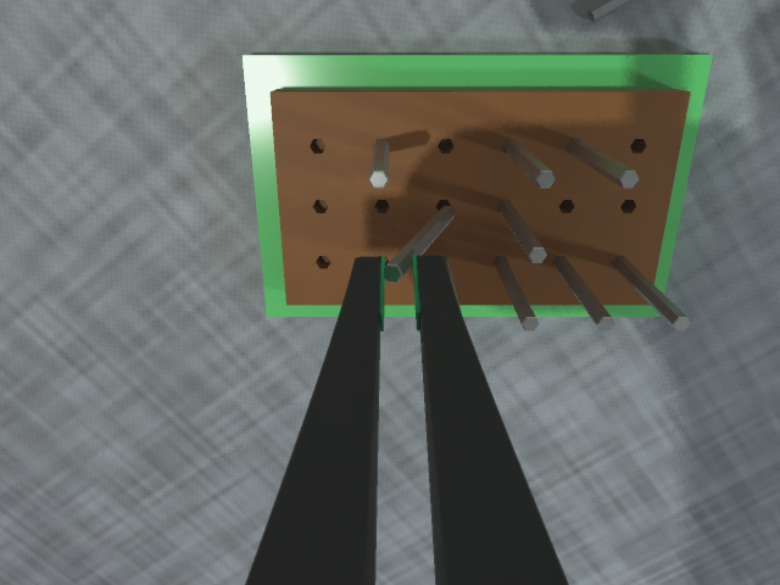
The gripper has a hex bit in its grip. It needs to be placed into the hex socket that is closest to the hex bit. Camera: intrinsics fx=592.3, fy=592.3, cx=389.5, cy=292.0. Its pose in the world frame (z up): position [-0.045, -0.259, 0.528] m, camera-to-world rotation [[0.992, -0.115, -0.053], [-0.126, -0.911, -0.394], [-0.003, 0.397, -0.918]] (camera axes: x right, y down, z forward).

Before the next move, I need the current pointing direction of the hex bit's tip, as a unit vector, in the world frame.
[0.31, -0.04, -0.95]

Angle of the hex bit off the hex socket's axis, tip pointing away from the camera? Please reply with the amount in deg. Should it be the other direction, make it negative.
6

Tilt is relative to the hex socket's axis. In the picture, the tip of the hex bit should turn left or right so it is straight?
left

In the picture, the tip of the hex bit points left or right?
right

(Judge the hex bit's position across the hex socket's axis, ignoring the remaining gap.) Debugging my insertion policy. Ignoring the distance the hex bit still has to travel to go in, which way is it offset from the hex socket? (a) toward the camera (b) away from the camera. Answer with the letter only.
a

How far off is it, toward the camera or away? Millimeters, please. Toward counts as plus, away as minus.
+2.8 mm

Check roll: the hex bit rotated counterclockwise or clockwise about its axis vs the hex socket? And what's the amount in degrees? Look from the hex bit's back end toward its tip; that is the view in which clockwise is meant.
1 degree counterclockwise

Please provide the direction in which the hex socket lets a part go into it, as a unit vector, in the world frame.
[0.00, 0.00, -1.00]

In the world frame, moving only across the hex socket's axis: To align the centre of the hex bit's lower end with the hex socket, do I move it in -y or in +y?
-y

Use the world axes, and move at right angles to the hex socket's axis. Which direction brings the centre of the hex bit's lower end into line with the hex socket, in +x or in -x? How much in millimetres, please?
0.3 mm -x

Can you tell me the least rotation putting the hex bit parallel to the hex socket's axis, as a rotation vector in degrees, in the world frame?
[3, 18, 0]

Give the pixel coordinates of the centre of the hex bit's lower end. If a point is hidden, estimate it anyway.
[448, 212]

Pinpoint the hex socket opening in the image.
[443, 206]

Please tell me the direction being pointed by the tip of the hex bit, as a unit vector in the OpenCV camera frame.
[0.32, -0.37, 0.87]

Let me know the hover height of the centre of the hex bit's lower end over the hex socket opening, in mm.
17.4

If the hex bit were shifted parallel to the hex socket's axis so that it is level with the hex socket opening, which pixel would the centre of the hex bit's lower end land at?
[443, 197]
